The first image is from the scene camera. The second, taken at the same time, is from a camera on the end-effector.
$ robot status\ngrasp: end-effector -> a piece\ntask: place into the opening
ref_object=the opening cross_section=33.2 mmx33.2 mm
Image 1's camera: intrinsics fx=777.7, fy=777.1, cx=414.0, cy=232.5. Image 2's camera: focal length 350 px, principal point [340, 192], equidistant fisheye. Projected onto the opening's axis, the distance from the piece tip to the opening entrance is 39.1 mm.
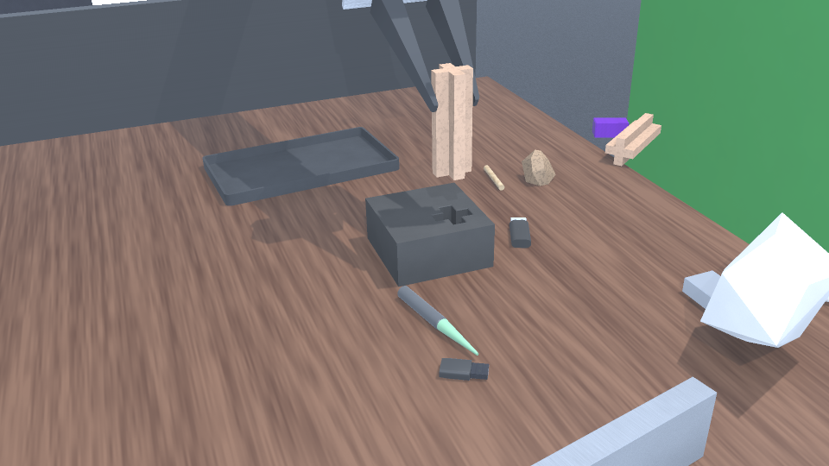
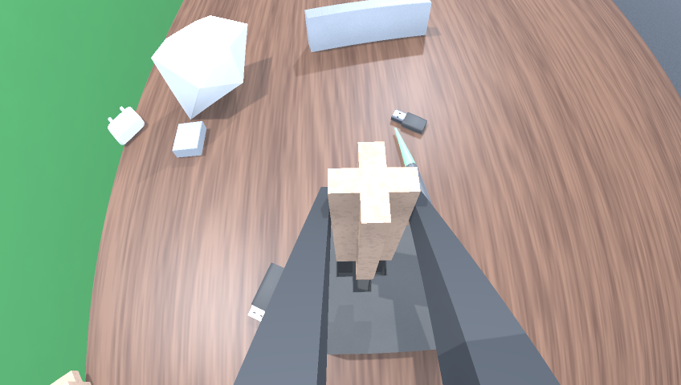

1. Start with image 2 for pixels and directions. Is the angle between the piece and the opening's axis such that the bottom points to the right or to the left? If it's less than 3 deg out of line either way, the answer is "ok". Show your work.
Bottom at [363, 252]
50 mm back along its center line: [368, 220]
If it were straight, that would be at [367, 220]
The difference has a component of 0.3 px to the right
At about 2.31 px/mm, that's 0.3 / 2.31 = 0.1 mm
Its top leans asin(0.1 / 50) = 0° that way
Answer: ok

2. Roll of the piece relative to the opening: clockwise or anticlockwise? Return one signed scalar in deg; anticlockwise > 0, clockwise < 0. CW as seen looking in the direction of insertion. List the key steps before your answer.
Across its bottom, its midline runs from [336, 253] to [391, 252]
Matched to the opening, that would run from [336, 253] to [391, 252]
So it's rolled about 0°
Answer: 0
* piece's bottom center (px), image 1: [452, 172]
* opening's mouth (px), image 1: [452, 214]
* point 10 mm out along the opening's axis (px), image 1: [452, 204]
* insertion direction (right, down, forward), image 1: [0.02, 0.87, 0.49]
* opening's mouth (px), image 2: [361, 267]
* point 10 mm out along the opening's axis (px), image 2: [362, 263]
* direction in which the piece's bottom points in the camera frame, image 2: [0.02, 0.44, 0.90]
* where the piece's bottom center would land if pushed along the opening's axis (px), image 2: [361, 268]
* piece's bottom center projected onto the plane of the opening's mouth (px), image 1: [451, 214]
